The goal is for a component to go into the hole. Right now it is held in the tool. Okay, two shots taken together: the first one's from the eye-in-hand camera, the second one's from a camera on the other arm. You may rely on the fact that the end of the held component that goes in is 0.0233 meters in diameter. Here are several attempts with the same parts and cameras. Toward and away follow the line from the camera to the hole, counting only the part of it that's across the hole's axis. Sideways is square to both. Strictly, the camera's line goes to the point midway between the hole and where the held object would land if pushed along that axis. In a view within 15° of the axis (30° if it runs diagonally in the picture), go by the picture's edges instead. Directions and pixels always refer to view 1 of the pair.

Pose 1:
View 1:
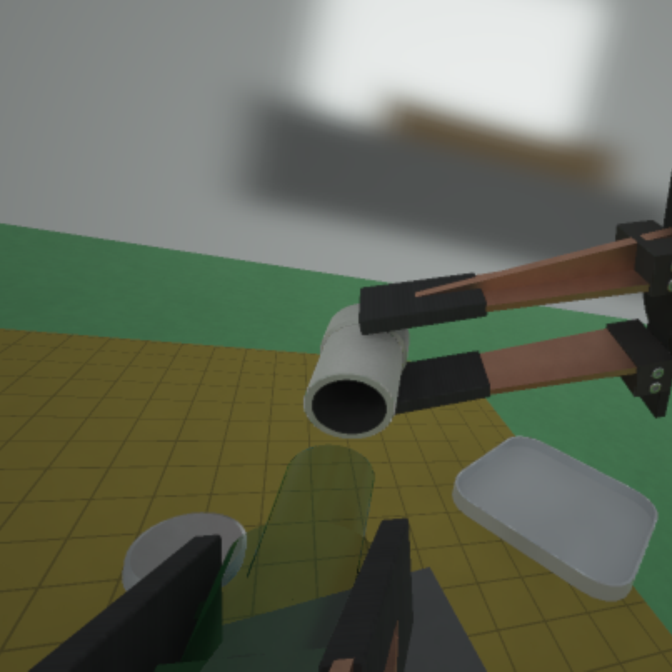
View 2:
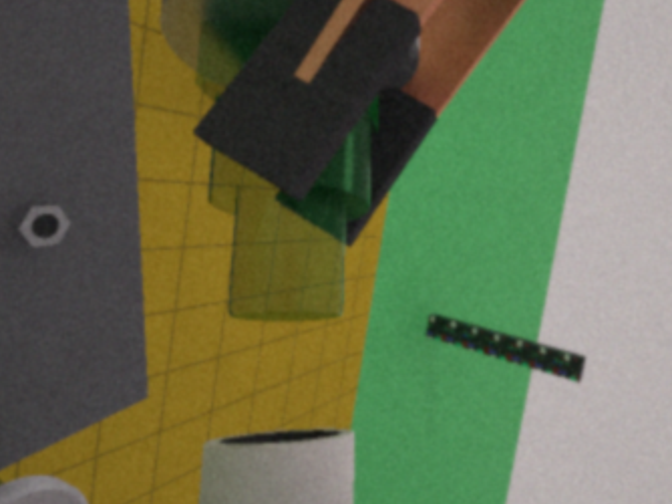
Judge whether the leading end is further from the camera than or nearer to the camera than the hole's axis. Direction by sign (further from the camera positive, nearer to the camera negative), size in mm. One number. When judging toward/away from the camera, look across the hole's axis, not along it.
0.0
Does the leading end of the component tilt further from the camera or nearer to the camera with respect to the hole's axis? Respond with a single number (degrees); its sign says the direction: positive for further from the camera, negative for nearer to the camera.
0
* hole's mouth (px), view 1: [349, 407]

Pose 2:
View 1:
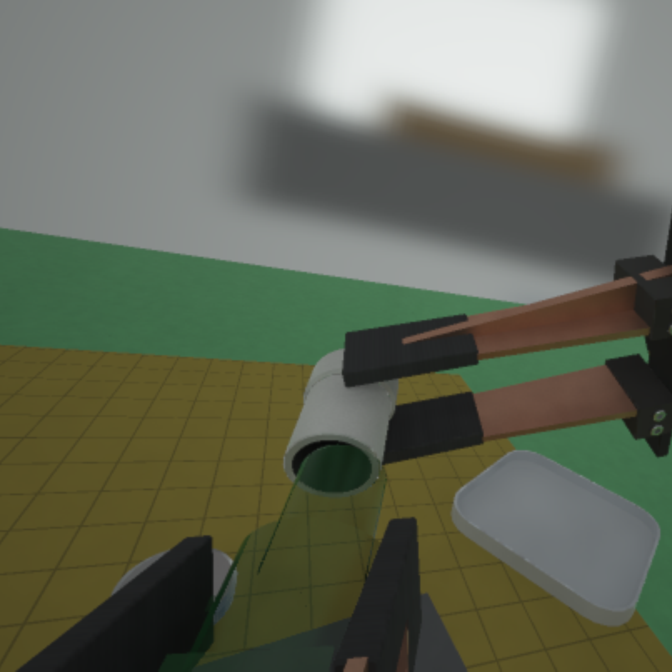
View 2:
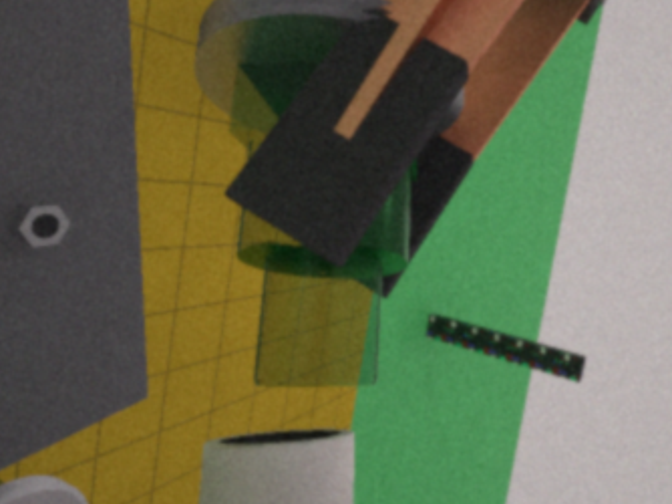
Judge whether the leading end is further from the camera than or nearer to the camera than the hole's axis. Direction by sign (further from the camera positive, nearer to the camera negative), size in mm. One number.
-10.9
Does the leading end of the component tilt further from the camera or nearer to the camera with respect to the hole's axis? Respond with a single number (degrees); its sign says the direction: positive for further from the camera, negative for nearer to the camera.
+1
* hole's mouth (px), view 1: [332, 467]

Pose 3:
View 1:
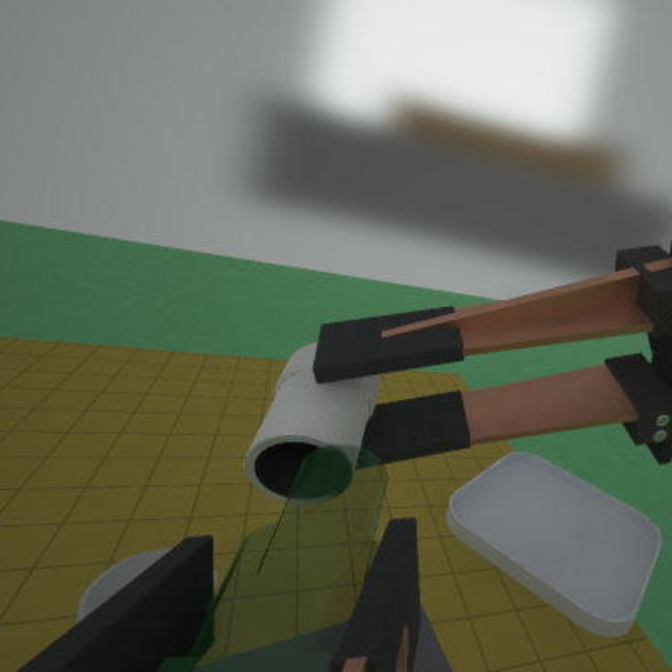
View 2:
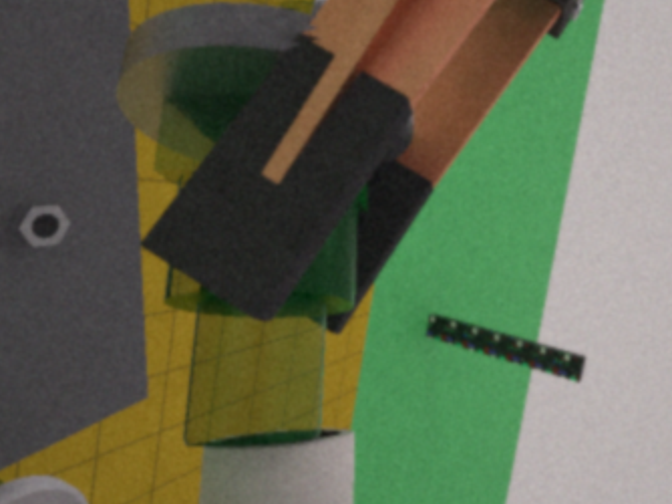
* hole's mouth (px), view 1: [299, 471]

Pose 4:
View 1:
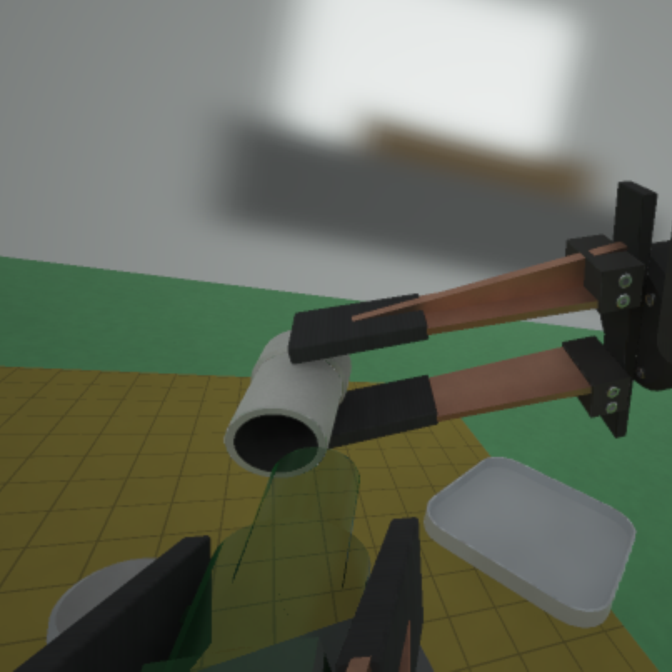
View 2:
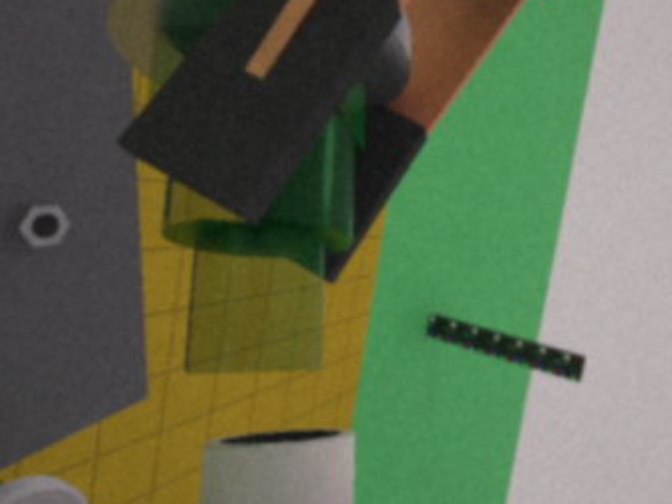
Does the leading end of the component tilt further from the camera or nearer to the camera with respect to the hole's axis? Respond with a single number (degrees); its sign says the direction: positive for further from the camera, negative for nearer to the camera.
0
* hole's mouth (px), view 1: [276, 444]

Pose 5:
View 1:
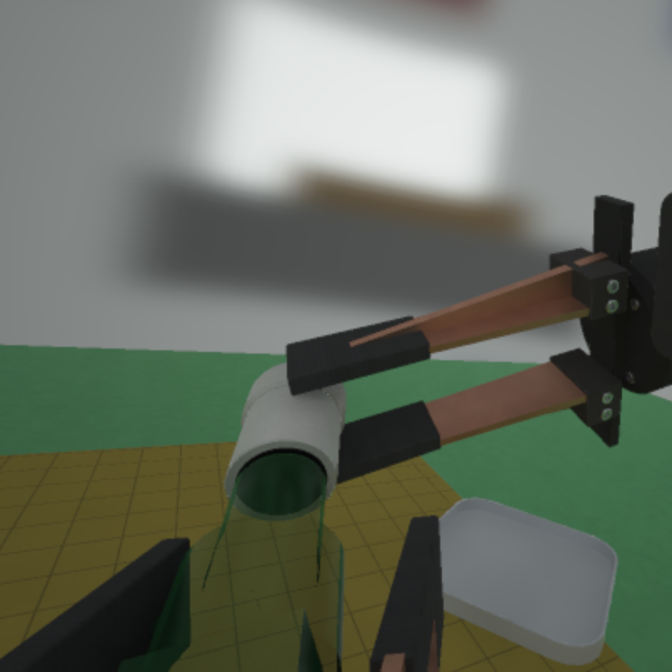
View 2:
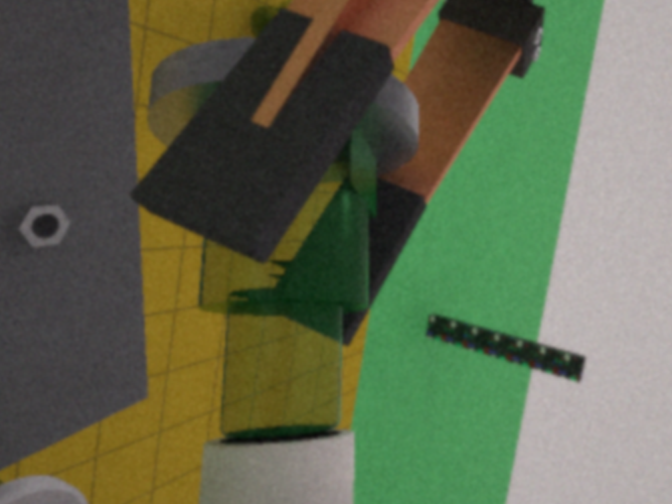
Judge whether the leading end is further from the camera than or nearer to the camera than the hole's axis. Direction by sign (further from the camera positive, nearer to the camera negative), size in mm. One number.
+0.1
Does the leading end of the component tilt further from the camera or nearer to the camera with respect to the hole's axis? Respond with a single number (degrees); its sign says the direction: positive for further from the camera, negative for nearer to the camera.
0
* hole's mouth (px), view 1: [282, 482]

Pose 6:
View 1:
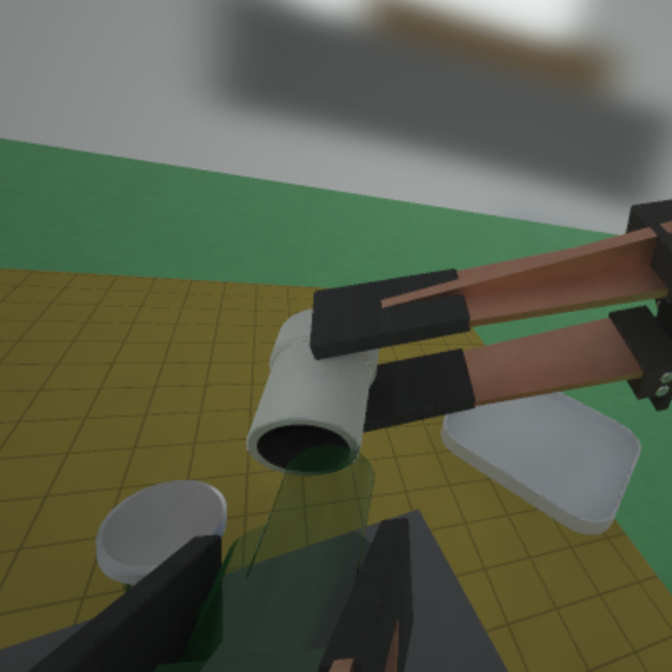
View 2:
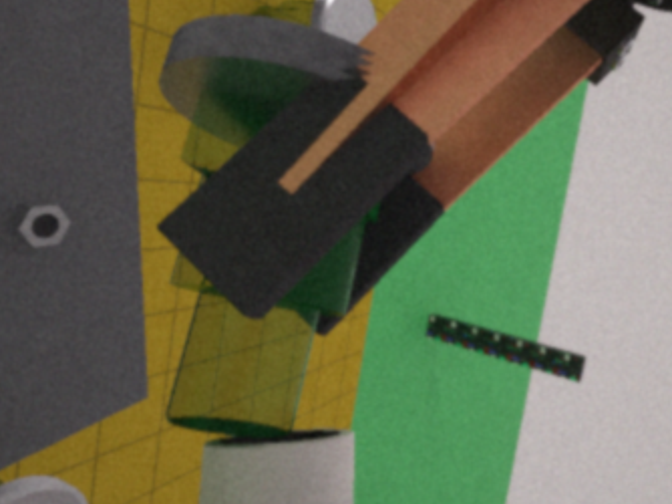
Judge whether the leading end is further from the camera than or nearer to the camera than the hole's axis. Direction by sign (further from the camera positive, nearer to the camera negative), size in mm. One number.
+5.7
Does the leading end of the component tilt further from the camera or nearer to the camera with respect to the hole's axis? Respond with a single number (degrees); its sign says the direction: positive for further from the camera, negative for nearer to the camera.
+10
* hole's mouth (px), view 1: [304, 449]
